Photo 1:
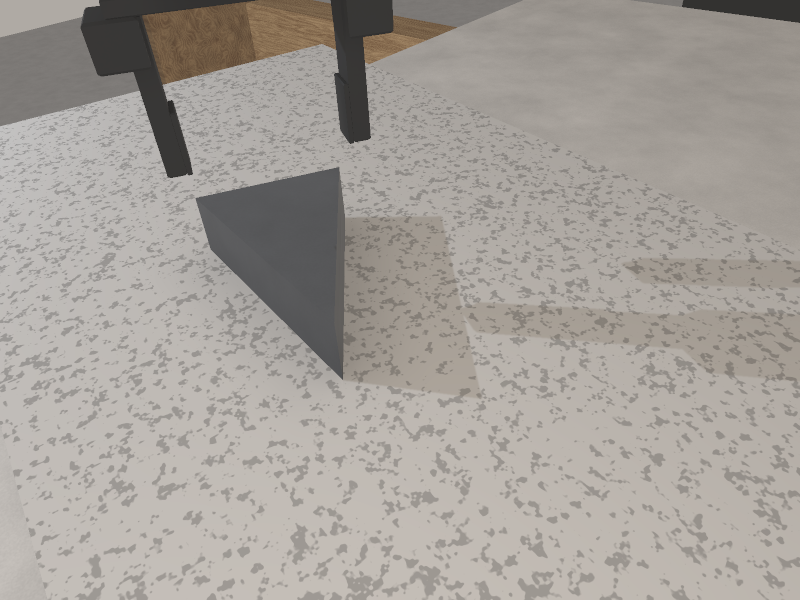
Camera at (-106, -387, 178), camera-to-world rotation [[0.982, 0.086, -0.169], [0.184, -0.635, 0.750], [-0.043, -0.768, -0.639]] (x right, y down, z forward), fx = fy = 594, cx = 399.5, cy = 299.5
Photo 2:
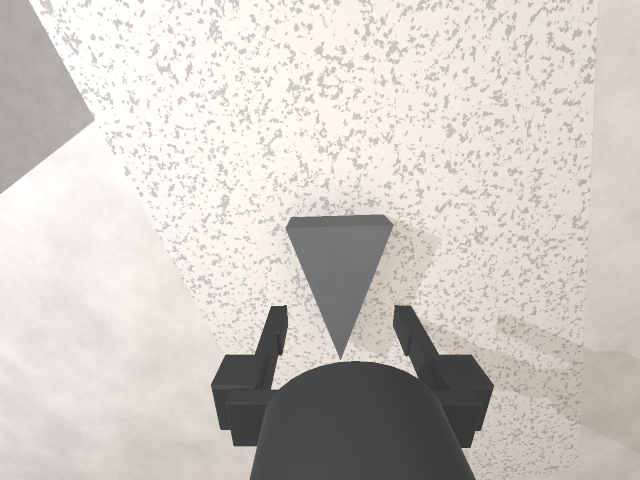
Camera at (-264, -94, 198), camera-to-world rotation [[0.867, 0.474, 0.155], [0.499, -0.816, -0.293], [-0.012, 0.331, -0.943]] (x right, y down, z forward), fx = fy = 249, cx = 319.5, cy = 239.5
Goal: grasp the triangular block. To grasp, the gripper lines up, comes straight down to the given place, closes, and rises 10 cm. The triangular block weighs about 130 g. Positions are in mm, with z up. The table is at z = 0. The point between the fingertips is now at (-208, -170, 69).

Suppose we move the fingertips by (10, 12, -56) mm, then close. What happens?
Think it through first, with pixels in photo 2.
Open fingertips: (314, 267) and (393, 266)
Their height above the table: 12 mm
Way in: a finger hits the triangular block at (311, 285).
Answer: A finger hits the triangular block on the way in.

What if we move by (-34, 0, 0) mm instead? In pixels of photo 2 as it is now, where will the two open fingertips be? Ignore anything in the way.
(237, 290) and (346, 290)

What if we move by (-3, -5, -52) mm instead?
(290, 278) and (369, 278)
